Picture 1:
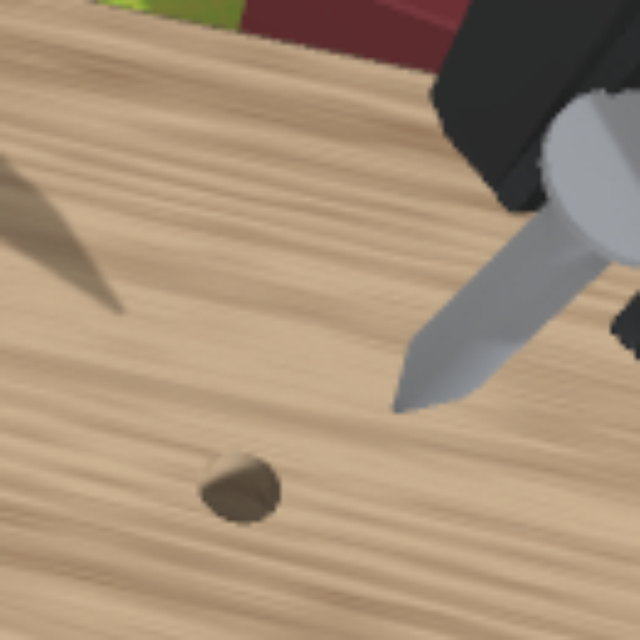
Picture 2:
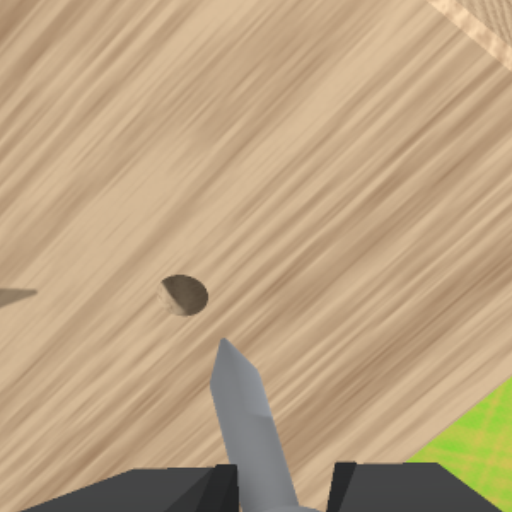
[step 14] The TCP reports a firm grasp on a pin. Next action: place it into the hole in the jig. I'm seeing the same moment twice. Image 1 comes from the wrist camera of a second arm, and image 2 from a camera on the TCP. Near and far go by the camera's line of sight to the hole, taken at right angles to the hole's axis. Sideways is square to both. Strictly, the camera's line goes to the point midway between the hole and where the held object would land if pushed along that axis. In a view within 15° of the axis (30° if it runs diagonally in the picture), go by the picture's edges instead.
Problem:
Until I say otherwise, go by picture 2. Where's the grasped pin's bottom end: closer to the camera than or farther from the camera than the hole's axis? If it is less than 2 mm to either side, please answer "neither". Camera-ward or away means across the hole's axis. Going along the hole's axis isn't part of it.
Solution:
closer
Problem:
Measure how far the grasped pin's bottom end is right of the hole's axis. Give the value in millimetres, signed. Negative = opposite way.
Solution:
5.2
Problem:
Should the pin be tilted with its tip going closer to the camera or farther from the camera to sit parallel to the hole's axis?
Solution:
closer
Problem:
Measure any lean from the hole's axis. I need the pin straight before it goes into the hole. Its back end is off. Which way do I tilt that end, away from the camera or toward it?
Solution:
Away from the camera.
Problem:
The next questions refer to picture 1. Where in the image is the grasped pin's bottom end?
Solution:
[397, 408]
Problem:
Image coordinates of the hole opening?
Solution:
[239, 487]
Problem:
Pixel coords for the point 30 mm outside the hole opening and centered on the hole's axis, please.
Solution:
[305, 258]
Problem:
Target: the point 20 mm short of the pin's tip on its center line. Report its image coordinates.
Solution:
[516, 293]
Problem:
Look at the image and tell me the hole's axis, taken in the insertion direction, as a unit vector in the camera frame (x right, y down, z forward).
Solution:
[0.01, 0.64, 0.77]
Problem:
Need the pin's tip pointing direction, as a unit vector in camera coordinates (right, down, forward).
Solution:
[-0.18, 0.50, 0.85]
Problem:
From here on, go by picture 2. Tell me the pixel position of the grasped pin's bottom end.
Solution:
[223, 341]
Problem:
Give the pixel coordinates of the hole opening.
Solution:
[182, 295]
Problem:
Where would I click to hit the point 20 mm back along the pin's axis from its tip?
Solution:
[254, 449]
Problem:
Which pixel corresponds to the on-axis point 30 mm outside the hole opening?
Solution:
[156, 472]
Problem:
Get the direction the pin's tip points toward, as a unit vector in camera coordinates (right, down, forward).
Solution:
[-0.26, -0.60, 0.76]
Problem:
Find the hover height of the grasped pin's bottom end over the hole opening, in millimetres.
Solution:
15.8
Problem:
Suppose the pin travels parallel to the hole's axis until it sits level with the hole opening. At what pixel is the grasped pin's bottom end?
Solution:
[233, 253]
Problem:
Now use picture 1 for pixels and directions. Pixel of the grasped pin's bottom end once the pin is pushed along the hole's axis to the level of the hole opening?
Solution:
[358, 523]
